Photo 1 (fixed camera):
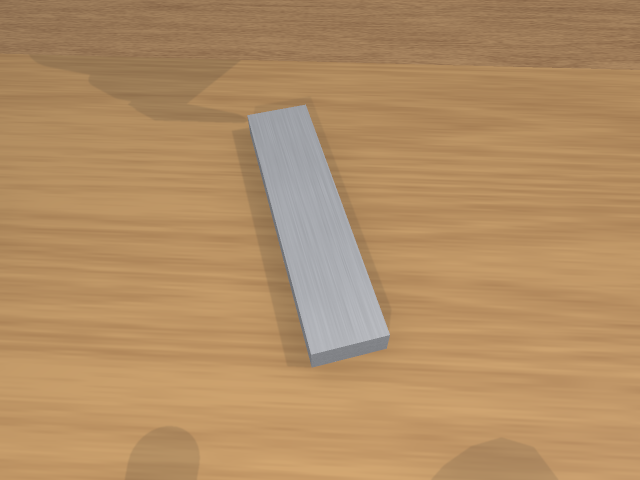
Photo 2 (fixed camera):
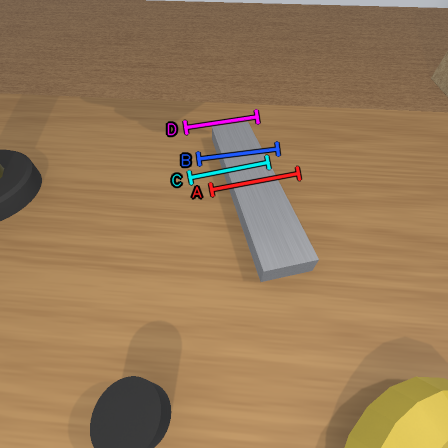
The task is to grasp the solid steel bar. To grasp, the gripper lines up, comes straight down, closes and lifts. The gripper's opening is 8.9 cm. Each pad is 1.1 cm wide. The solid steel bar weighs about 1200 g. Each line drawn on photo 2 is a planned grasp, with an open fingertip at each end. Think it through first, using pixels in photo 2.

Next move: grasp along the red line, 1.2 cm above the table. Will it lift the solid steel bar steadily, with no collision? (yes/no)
Open fingertips: (211, 189) and (298, 173)
Way in: clear.
The fingers overlap it by 0.6 cm from their tips.
Width at the pads: 4.3 cm
Once gripped, the pads press on it head-on.
Weight: about 1200 g
Center of mass: (252, 185), 0.2 cm horizontally from the middle of where it's gripped
The pads can hold that.
Answer: yes
